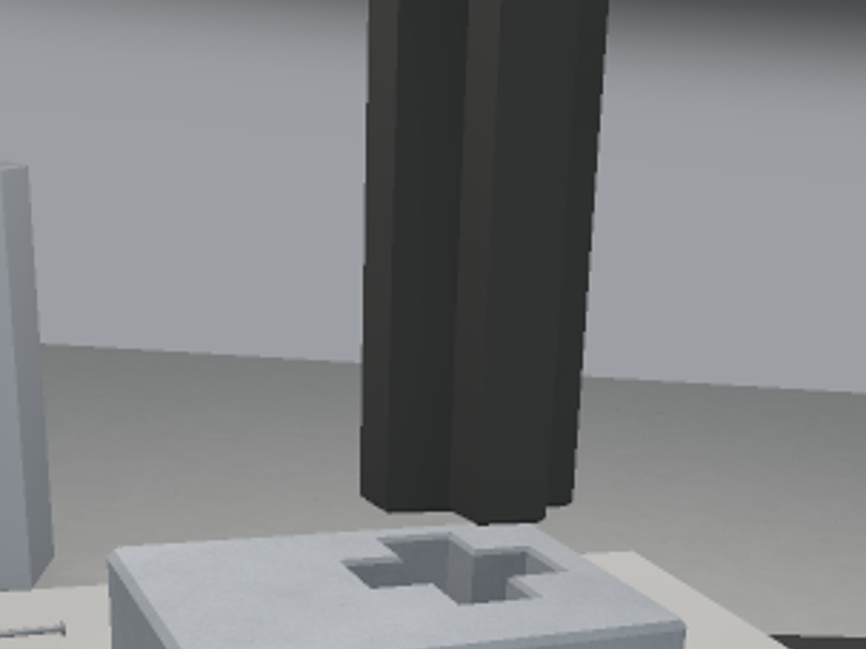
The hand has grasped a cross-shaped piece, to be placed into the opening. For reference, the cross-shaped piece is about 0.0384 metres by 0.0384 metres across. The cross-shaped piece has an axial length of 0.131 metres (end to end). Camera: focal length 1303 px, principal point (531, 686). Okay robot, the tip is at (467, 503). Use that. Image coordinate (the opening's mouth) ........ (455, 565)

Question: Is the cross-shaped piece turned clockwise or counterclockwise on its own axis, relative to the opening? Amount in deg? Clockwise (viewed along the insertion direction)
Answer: clockwise, 1°
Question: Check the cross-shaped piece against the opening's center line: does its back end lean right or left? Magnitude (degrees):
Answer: left, 1°
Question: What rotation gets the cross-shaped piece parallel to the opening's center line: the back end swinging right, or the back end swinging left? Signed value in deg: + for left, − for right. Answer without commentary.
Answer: -1
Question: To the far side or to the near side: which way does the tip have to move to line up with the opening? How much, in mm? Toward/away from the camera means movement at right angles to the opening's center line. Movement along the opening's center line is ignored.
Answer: far side, 1.3 mm
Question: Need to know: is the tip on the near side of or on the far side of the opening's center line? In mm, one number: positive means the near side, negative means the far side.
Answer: 1.3
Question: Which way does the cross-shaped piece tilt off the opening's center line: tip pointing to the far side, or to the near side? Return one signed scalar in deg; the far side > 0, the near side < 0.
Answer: -4
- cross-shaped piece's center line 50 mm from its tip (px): (479, 227)
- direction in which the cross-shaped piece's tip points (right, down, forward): [-0.06, 0.94, 0.33]
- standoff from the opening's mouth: 13.0 mm
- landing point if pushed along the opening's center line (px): (463, 568)
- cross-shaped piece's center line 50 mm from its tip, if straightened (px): (484, 228)
